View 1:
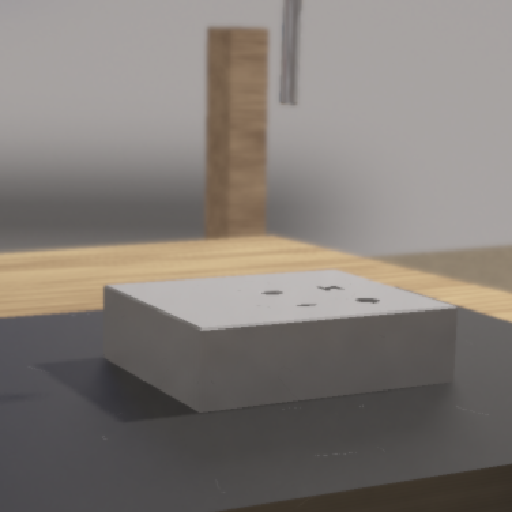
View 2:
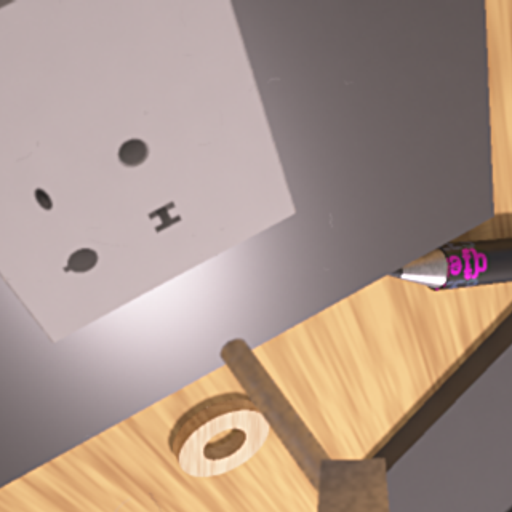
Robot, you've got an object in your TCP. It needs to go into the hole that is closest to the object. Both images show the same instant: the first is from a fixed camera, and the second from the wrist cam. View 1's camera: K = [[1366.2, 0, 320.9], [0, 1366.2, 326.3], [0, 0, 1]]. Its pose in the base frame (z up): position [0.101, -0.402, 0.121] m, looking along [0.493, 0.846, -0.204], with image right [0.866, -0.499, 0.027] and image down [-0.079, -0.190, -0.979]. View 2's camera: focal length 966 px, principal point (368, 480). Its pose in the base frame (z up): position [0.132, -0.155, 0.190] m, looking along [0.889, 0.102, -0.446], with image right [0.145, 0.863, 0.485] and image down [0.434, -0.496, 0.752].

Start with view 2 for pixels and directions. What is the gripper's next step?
Tilt the object's tail end 4° left and 4° closer to the camera, pivoting on its leading end. Shift the object 3 mm right and 2 mm closer to the camera. Then push it straight in.
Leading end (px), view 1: (288, 104)
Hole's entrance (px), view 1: (271, 292)
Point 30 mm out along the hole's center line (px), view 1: (273, 153)
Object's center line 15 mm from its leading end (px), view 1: (291, 31)
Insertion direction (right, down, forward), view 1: [-0.03, 0.98, 0.20]
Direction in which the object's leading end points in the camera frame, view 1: [-0.04, 0.99, 0.12]
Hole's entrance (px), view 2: (133, 152)
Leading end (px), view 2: (231, 347)
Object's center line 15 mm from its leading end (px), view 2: (288, 425)
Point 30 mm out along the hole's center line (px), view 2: (213, 280)
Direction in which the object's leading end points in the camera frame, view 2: [-0.55, -0.74, 0.38]
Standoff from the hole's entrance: 40 mm
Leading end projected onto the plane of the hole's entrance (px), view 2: (122, 169)
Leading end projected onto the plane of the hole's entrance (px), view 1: (284, 294)
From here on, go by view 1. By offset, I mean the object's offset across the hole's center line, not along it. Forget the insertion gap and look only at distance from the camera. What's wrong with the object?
Too close to the camera.
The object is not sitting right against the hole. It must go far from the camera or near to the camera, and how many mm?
Far from the camera, by 1 mm.
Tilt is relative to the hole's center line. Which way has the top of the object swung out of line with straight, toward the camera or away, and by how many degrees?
Away from the camera, 5°
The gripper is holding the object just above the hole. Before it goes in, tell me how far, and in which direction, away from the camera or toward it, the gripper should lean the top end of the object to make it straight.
5 degrees, toward the camera
